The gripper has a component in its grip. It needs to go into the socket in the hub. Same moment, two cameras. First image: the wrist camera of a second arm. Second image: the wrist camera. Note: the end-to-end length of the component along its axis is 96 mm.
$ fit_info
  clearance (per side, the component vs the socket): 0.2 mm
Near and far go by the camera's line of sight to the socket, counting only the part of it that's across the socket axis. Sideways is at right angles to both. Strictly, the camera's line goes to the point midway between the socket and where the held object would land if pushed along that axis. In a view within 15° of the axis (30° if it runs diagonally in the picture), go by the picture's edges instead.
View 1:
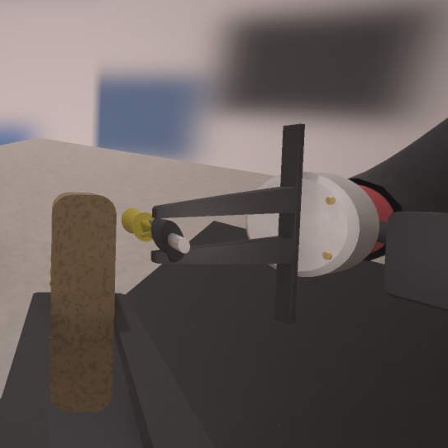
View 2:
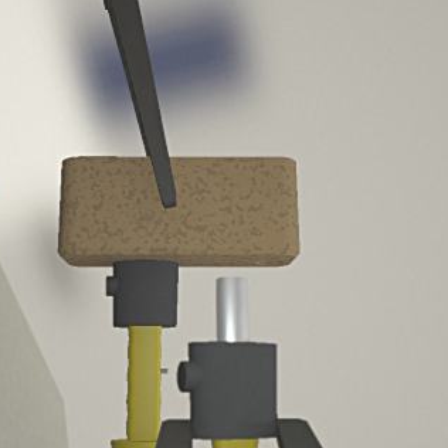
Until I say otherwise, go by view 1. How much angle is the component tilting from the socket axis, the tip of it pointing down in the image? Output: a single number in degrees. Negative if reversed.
0
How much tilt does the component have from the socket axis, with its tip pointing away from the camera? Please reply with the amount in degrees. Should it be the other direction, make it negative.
0
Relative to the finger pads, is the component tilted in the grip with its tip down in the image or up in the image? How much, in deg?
0°
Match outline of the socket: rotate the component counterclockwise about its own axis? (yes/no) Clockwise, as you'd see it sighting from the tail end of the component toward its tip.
yes
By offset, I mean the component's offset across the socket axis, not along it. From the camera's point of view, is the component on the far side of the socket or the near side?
The far side
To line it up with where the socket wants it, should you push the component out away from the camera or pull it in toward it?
Pull in
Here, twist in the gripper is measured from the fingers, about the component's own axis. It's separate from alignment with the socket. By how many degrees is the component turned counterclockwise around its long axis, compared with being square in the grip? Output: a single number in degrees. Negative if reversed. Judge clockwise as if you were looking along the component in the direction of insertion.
-19
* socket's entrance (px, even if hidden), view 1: (70, 212)
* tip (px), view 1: (184, 245)
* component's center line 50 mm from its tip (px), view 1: (151, 229)
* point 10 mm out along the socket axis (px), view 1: (69, 210)
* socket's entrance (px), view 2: (269, 263)
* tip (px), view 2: (232, 279)
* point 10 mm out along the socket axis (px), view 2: (270, 297)
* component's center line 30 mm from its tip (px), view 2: (234, 429)
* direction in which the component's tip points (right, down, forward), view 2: [0.00, -0.98, 0.21]
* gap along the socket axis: 0.014 m
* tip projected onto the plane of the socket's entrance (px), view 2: (231, 213)
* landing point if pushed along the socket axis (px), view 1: (197, 252)
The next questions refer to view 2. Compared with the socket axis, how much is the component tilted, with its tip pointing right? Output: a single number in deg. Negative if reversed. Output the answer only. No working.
0
